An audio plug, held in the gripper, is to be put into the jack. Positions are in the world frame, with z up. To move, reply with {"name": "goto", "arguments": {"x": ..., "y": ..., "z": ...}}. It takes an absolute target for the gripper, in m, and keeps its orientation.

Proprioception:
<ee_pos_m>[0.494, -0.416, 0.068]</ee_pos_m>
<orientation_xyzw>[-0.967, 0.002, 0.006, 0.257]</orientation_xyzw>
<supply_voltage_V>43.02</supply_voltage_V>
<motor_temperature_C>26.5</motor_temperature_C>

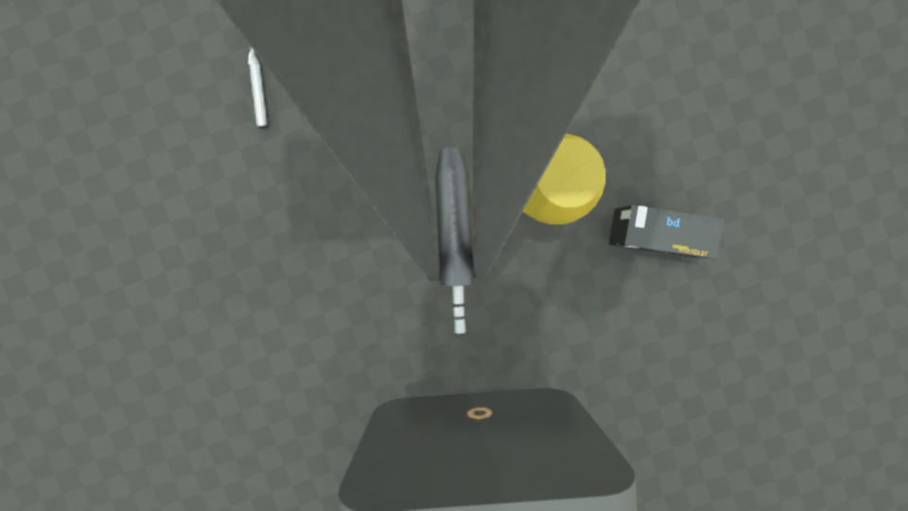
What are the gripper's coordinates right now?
[0.494, -0.416, 0.068]
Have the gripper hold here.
{"name": "goto", "arguments": {"x": 0.494, "y": -0.416, "z": 0.068}}
